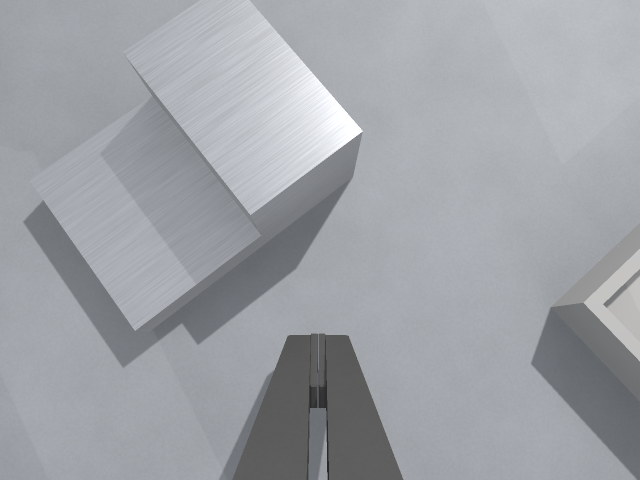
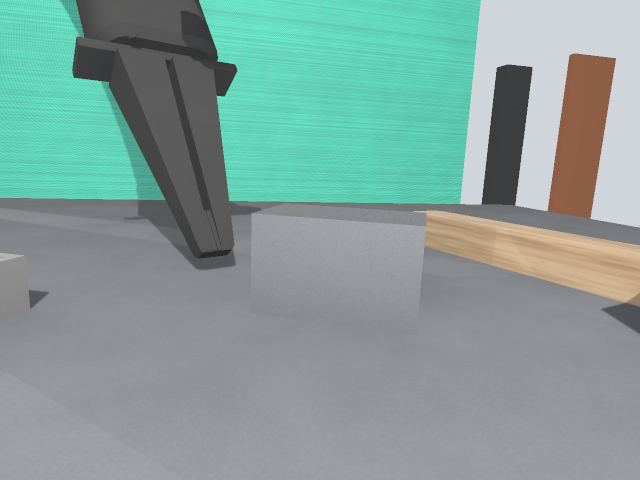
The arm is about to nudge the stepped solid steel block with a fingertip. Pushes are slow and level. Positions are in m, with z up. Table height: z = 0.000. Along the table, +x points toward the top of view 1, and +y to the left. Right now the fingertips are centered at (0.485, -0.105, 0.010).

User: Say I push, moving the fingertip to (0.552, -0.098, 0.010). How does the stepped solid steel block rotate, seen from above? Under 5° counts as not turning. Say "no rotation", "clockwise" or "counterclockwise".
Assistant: counterclockwise

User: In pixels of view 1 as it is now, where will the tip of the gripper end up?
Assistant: (299, 137)

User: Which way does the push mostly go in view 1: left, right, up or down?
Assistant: up

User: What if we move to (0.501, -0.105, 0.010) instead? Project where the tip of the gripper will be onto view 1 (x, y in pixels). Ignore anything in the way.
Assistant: (318, 293)
